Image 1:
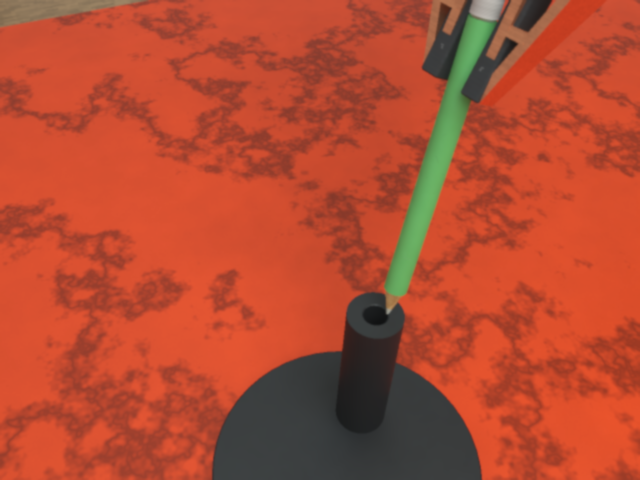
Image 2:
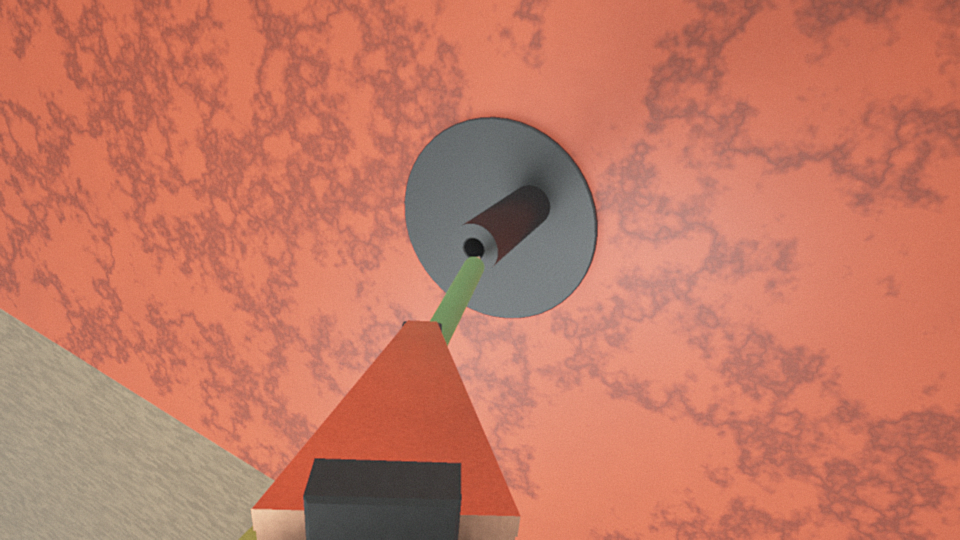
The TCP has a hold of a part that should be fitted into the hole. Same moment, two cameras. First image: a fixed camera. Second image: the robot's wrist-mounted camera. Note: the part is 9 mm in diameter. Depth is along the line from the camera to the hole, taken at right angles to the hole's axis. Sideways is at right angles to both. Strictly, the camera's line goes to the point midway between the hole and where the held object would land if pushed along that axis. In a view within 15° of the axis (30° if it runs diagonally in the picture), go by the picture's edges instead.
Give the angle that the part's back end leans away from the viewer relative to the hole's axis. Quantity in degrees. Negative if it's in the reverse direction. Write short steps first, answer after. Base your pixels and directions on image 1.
Leading end at (387, 313)
50 mm back along its center line: (422, 205)
If it were straight, that would be at (404, 221)
The difference has a component of 22.5 px away from the viewer
At about 1.93 px/mm, that's 22.5 / 1.93 = 11.7 mm
Its back end leans asin(11.7 / 50) = 14° that way, so its leading end points toward the viewer
Answer: +14
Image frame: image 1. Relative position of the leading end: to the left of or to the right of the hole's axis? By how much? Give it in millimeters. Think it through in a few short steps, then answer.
Leading end at (387, 313), hole at (375, 314)
Gap along the axis ≈ 1.2 mm
Pushed straight in, it lands at (387, 315)
Its miss has a component of 11.4 px to the right
Scale that way ≈ 2.55 px/mm
Offset = 11.4 / 2.55 = 4.5 mm
Answer: 4.5 mm right
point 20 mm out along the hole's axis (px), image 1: (381, 281)
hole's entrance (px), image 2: (473, 248)
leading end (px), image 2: (479, 257)
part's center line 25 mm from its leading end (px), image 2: (468, 277)
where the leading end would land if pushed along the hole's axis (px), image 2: (480, 256)
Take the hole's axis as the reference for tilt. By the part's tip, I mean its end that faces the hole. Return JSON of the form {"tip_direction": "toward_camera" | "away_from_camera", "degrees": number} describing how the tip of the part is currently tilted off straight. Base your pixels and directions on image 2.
{"tip_direction": "away_from_camera", "degrees": 13}
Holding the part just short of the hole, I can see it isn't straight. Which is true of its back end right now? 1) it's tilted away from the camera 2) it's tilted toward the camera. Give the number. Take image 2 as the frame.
2
